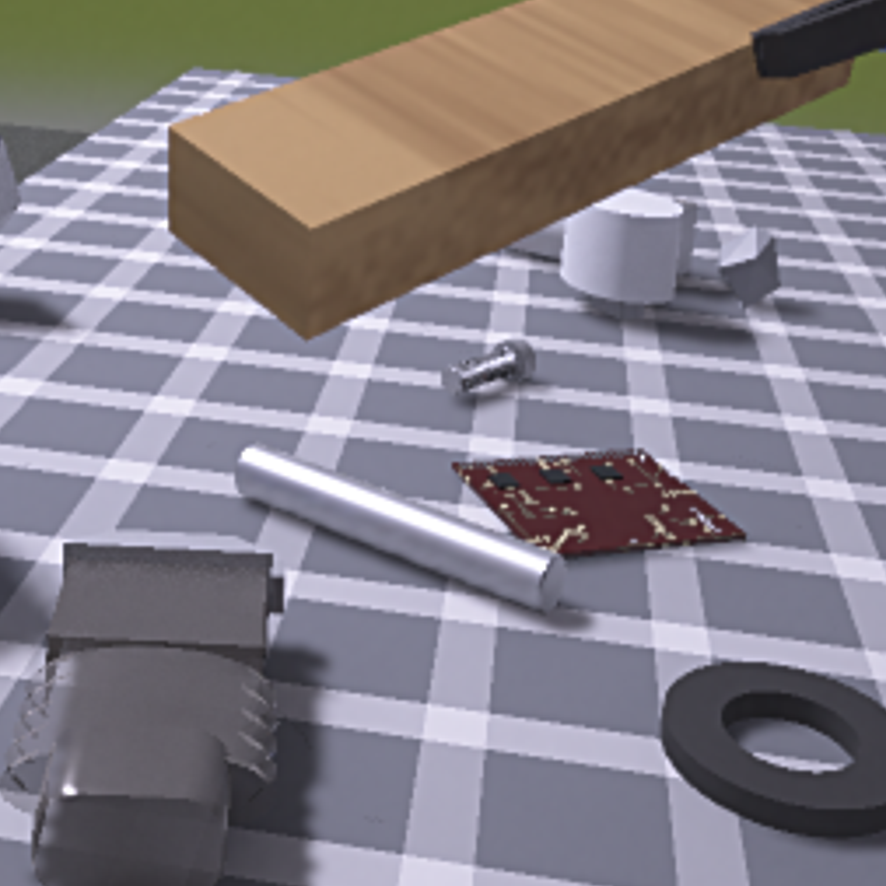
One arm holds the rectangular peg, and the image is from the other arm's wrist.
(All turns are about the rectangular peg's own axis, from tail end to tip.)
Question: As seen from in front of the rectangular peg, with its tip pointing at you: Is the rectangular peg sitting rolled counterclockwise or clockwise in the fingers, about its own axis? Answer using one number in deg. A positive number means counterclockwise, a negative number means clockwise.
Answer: -24

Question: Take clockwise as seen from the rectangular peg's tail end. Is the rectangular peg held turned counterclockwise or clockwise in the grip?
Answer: counterclockwise
